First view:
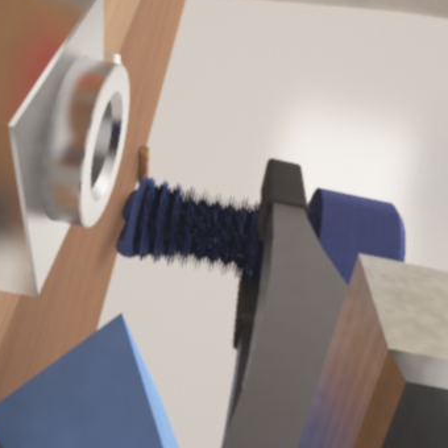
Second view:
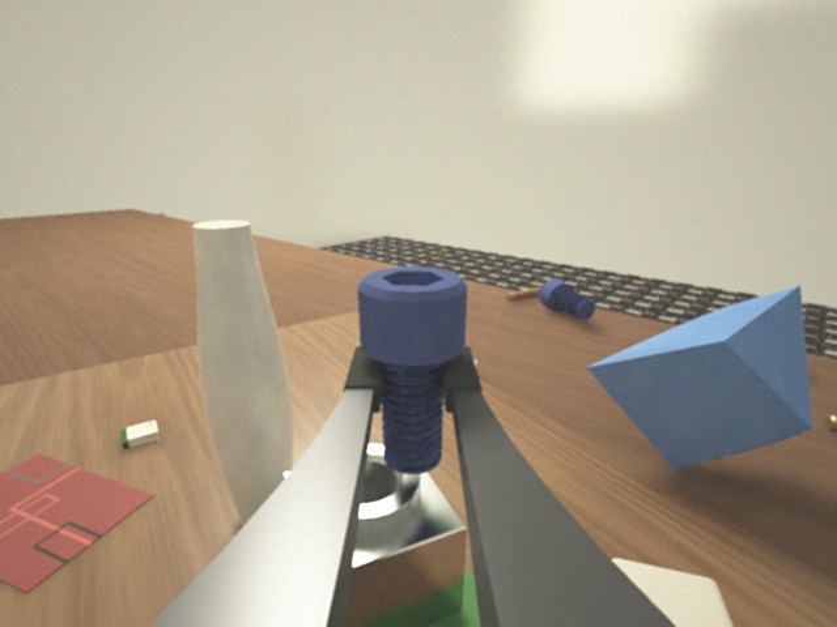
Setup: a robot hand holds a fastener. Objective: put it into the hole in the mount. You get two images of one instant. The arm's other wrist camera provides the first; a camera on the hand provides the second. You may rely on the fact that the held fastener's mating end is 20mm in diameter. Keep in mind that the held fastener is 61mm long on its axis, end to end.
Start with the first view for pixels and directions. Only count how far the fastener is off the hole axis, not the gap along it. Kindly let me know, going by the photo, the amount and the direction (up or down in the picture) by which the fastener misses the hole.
Down, 14.3 mm

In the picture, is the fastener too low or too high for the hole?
It's too low in the picture.

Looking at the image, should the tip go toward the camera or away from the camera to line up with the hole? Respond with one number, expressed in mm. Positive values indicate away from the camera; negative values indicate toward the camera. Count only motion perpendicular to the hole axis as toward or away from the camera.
-6.1

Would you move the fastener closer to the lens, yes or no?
Yes

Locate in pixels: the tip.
(135, 216)

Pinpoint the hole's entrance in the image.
(107, 146)

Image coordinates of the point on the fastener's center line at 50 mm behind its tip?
(342, 258)

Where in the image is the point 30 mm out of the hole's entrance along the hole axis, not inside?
(240, 174)

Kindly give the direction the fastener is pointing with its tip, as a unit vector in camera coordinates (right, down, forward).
[-0.98, -0.20, -0.08]

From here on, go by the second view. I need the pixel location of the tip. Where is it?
(412, 456)

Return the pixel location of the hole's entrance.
(366, 476)

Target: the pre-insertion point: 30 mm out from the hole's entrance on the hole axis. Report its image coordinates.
(362, 398)

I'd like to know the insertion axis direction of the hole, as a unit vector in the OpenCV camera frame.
[0.00, 0.93, 0.36]

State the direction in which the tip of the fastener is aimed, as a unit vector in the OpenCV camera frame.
[0.00, 0.93, 0.36]

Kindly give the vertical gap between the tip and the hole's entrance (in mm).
8.3 mm

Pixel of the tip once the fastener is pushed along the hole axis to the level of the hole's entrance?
(412, 476)

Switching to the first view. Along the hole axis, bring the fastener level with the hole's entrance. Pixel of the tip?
(99, 209)
